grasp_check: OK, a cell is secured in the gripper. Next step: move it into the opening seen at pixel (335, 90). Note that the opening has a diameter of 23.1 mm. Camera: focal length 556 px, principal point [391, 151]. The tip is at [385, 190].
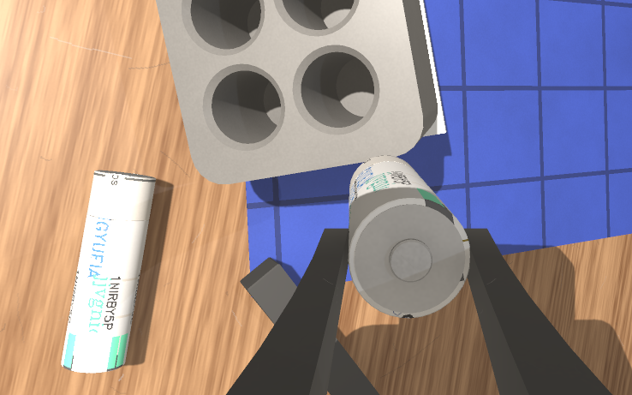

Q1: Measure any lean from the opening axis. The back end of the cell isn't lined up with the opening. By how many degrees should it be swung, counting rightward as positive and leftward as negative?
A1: -12.8°
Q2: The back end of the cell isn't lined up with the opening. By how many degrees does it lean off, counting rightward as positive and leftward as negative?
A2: +12.8°
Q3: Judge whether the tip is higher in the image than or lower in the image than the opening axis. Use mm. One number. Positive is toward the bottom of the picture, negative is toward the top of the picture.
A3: 29.1
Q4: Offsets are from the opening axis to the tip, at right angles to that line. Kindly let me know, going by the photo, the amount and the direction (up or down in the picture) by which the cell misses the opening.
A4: Down, 29.1 mm
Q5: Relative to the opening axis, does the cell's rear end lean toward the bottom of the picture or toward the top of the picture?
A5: up
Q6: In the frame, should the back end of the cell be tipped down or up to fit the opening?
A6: down
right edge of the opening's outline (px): [373, 90]
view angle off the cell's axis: 10.2 deg
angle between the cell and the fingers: 8.5 deg
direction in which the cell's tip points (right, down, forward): [-0.07, -0.10, 0.99]
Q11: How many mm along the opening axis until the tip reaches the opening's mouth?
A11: Can't tell exactly when looking along the axis: about 4 to 22 mm. A side view would help.
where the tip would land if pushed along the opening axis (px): [388, 186]
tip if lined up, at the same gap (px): [330, 91]
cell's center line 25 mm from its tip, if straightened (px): [368, 211]
